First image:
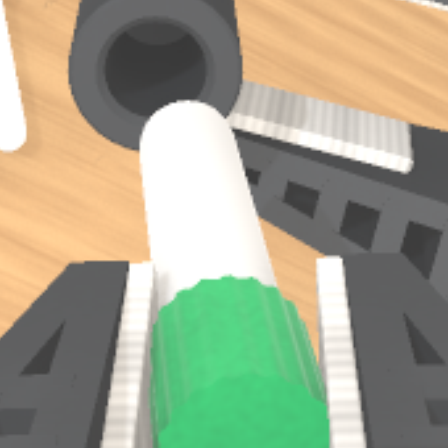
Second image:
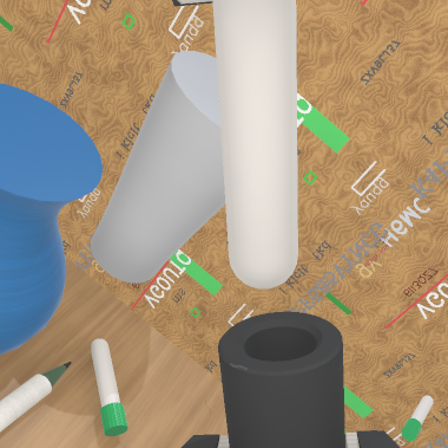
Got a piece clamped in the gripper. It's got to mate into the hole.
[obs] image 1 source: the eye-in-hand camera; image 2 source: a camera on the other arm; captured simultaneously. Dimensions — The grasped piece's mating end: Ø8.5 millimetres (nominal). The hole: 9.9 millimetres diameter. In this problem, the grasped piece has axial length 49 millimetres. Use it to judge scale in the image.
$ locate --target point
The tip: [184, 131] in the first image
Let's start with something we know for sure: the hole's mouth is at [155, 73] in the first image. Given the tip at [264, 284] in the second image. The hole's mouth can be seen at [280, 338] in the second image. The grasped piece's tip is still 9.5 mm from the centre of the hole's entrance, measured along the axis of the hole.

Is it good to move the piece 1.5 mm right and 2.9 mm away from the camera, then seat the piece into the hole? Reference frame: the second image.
No. Tilt the piece's tail end 2 degrees left and 3 degrees away from the camera, pivoting on its tip. Then make that move, and guide it straight in.

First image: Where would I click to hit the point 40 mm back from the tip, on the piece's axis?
[231, 372]

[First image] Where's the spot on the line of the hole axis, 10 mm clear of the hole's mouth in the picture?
[154, 113]

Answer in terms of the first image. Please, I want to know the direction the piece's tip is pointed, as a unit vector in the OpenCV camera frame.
[-0.08, -0.21, 0.98]

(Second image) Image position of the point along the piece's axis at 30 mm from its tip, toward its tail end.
[255, 27]

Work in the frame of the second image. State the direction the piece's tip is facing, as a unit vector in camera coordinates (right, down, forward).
[0.02, 0.89, 0.46]

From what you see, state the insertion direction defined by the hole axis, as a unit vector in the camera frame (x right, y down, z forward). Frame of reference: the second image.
[0.06, 0.91, 0.40]

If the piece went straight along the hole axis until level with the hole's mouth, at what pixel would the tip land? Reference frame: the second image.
[269, 350]

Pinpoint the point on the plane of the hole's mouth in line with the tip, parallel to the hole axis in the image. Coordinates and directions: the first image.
[183, 92]

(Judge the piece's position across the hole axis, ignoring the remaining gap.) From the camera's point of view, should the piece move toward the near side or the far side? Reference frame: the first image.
Toward the near side.

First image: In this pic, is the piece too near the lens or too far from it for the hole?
Too far
